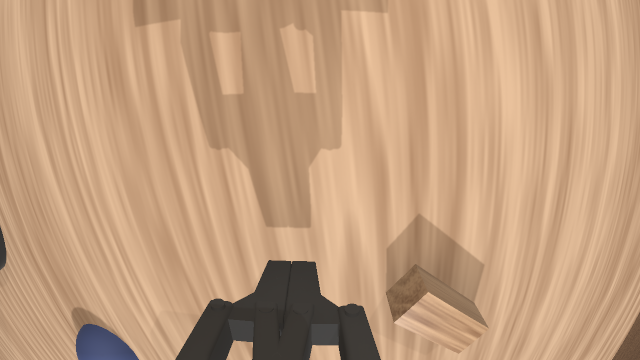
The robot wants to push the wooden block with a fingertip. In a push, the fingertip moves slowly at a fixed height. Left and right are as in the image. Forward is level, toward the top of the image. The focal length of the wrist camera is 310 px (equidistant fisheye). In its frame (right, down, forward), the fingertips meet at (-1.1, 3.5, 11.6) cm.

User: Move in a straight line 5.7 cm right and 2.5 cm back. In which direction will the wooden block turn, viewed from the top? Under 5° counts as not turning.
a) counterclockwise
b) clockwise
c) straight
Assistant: c

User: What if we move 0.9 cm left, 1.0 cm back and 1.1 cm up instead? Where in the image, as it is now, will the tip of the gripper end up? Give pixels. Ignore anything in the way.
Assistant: (267, 307)

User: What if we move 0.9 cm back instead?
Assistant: (293, 288)

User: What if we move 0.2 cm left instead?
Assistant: (285, 270)
